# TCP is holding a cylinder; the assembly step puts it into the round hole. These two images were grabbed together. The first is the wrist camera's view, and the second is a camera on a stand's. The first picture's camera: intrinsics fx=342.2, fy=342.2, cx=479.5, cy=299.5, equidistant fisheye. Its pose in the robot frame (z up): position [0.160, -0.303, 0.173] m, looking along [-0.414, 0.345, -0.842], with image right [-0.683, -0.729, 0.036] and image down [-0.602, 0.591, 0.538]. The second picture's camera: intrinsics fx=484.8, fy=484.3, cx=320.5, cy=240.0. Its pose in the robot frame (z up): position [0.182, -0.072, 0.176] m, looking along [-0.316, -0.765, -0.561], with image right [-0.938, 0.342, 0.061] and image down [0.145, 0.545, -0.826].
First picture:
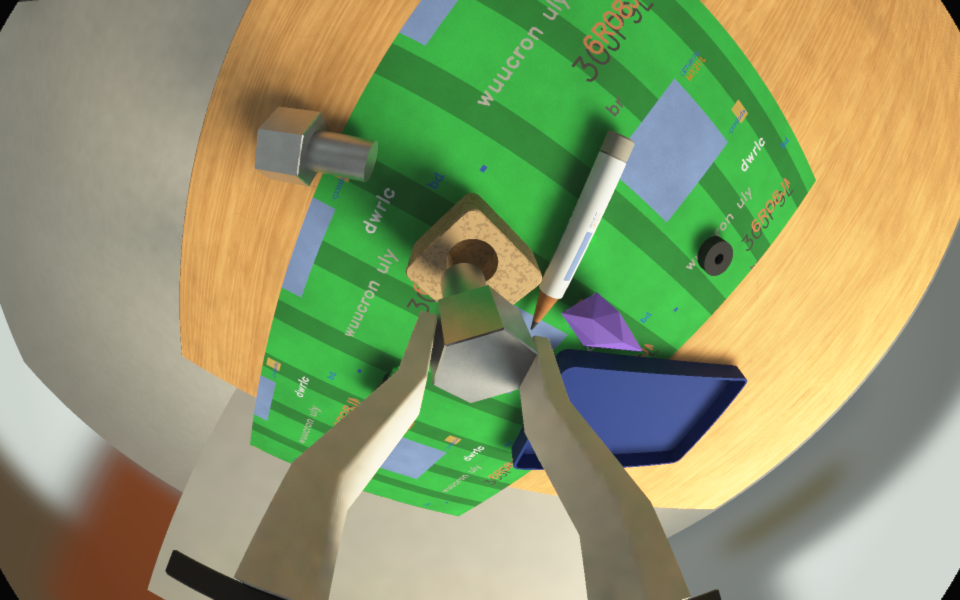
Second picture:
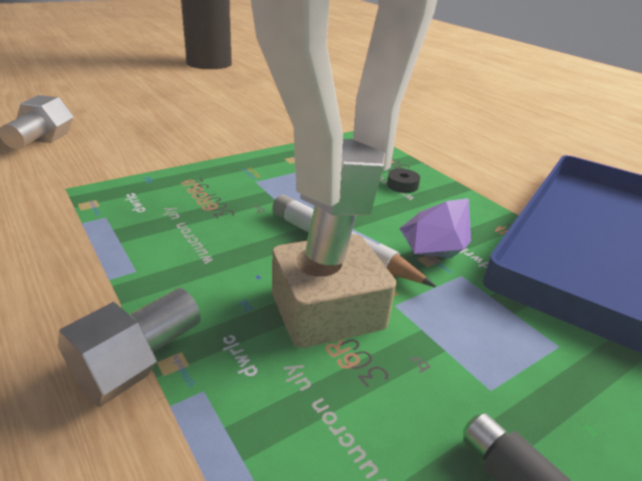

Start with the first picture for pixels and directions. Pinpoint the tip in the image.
(462, 282)
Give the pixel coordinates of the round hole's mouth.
(472, 262)
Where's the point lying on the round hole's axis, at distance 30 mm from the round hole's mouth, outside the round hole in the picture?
(473, 296)
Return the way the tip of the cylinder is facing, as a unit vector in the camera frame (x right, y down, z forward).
[-0.18, -0.59, 0.79]
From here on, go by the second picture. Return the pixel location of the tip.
(325, 254)
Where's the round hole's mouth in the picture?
(318, 261)
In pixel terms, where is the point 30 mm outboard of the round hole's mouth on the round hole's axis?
(322, 211)
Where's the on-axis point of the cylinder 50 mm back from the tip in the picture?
(347, 157)
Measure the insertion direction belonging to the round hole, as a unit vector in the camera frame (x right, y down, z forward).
[-0.06, 0.83, 0.56]
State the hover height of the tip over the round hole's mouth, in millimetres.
9.5 mm
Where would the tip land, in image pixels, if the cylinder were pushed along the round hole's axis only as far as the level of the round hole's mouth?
(324, 269)
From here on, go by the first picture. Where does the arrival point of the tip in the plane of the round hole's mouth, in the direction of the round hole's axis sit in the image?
(462, 272)
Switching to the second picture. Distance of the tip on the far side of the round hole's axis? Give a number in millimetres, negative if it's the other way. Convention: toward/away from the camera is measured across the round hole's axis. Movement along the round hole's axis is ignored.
-6.2
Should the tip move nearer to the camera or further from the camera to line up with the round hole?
further
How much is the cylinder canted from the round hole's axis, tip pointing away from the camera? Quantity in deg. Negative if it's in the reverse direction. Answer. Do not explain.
-6.5
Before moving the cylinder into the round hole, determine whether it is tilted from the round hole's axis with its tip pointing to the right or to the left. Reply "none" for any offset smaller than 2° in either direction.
left
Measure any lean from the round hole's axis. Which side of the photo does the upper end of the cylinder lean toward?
The right.
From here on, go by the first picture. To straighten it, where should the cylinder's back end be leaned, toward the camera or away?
It should be leaned toward the camera.
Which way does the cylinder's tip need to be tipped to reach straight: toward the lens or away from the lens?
Away from the lens, by 4.2°.
